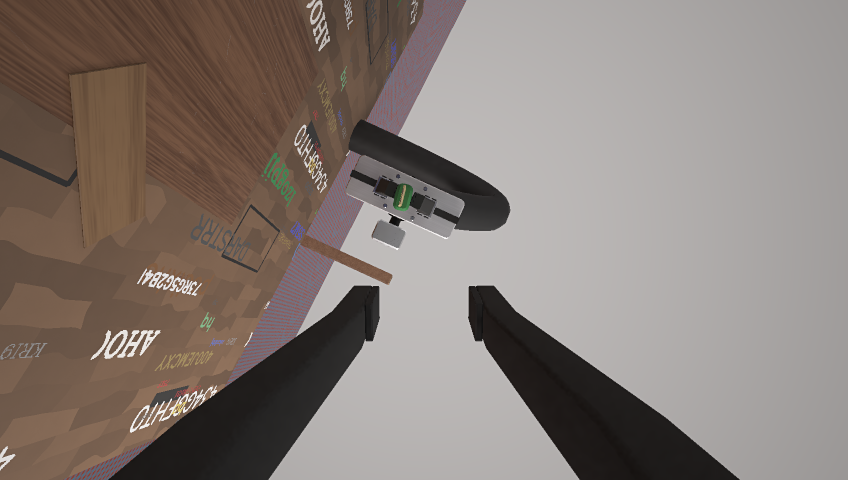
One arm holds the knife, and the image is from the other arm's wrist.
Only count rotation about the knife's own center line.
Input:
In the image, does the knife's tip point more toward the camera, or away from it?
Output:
toward
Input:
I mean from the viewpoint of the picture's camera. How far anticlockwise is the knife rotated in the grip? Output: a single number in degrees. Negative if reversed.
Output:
+10
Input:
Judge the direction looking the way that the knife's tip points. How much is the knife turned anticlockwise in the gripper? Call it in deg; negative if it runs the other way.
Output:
-10
